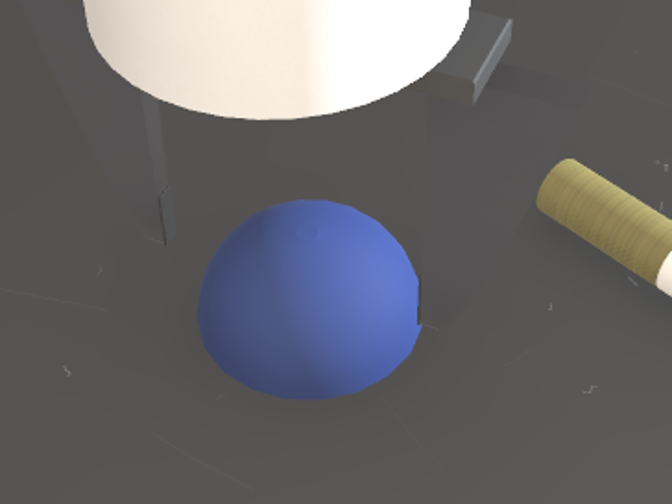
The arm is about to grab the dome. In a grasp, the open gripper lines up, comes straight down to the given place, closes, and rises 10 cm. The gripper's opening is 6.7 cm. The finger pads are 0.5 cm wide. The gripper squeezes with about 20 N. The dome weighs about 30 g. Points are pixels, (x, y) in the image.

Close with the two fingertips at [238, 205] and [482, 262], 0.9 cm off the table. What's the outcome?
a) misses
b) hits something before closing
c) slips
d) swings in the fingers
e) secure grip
c
